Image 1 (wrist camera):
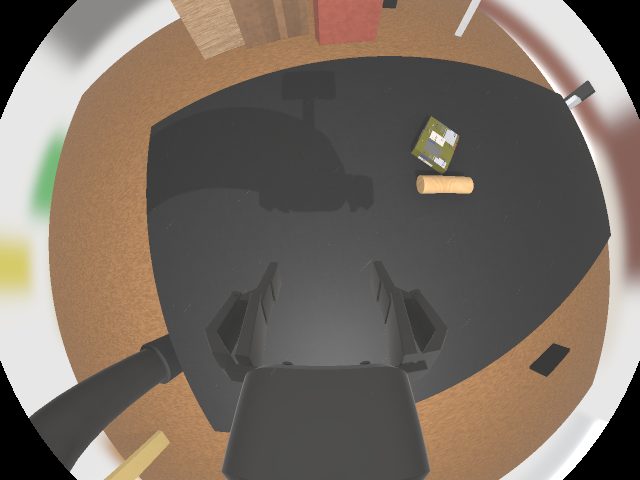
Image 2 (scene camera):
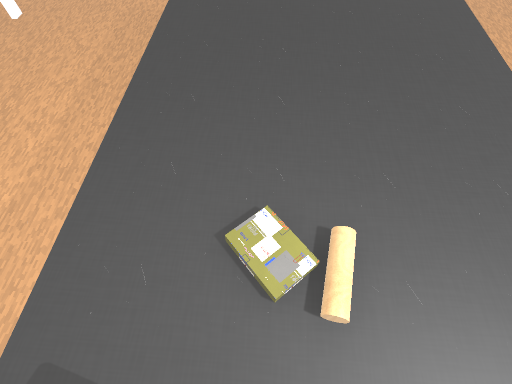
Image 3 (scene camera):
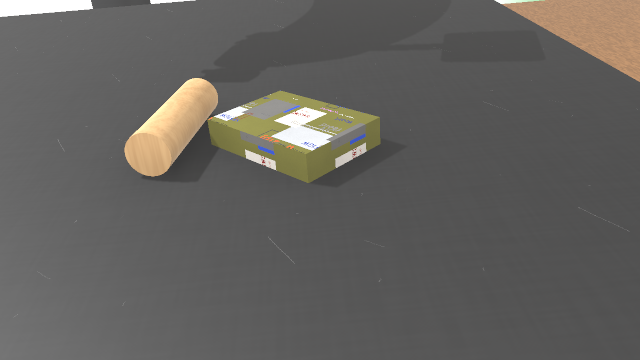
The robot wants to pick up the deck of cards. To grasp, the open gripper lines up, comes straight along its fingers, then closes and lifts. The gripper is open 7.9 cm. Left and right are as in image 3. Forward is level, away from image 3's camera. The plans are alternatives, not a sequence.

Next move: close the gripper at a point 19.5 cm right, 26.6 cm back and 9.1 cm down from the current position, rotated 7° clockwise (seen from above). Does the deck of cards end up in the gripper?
No.

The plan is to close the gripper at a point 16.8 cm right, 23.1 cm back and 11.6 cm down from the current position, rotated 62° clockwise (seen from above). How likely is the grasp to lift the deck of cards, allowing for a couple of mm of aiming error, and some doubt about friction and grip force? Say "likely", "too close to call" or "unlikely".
unlikely

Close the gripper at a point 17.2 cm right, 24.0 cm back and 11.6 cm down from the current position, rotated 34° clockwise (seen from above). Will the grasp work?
Yes

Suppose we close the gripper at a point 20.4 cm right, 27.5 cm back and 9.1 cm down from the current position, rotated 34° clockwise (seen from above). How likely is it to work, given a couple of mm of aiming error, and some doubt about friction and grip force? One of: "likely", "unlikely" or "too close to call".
unlikely

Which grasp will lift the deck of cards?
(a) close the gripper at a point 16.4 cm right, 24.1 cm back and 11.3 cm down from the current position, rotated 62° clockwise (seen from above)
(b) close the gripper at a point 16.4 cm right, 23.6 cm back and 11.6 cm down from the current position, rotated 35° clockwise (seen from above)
(b)

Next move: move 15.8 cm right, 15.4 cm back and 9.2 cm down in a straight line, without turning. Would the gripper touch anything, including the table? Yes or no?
No
